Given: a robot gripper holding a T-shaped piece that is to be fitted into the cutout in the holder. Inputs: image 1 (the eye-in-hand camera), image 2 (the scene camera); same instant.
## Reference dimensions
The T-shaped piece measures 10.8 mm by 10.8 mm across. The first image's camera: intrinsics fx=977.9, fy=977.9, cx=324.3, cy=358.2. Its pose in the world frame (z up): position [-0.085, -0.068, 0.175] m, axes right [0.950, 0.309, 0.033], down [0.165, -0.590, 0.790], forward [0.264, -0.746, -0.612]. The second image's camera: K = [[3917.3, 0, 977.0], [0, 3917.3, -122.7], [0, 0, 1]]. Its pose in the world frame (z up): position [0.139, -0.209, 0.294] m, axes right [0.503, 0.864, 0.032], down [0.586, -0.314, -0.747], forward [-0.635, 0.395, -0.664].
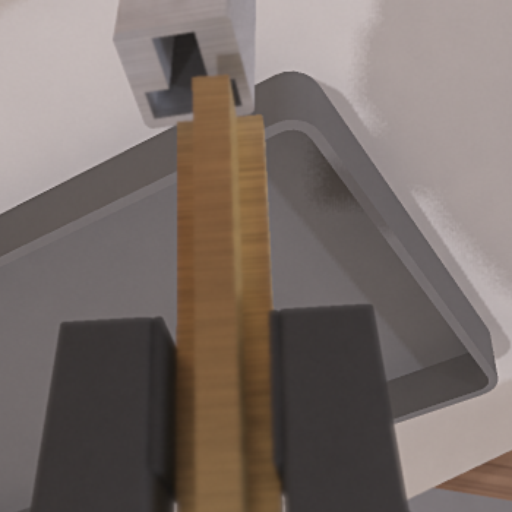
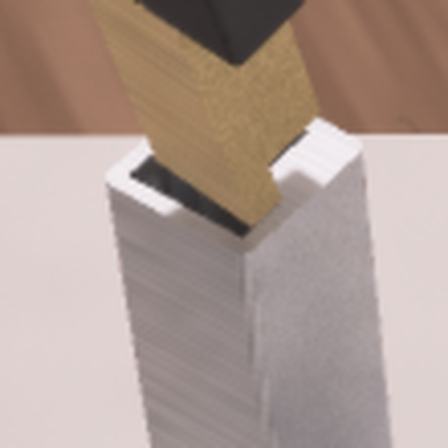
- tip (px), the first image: (217, 106)
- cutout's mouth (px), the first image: (186, 75)
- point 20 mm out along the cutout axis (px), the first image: (176, 182)
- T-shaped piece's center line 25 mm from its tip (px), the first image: (220, 278)
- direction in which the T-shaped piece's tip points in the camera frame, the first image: [-0.07, -0.89, 0.45]
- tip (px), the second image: (252, 146)
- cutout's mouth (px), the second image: (234, 161)
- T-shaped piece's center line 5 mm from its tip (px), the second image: (238, 109)
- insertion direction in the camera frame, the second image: [-0.03, 0.75, 0.66]
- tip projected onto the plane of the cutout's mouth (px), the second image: (259, 193)
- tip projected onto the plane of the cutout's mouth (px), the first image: (218, 80)
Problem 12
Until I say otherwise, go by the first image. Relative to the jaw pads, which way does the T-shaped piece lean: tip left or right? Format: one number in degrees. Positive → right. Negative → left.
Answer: -1
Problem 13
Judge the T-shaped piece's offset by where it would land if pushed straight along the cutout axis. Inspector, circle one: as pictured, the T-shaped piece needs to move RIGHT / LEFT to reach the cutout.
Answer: Left
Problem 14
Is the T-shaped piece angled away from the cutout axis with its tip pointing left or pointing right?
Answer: left
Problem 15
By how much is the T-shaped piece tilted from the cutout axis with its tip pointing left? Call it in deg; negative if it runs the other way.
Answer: 4
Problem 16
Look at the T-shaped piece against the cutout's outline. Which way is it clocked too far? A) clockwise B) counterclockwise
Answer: A
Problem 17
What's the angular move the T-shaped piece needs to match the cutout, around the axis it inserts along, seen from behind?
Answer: 6 degrees counterclockwise
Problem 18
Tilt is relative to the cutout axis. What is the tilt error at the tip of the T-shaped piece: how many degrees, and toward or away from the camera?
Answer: 11° toward the camera
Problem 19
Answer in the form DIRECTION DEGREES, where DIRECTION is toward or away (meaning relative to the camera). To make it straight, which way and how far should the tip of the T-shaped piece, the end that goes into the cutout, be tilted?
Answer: away 11
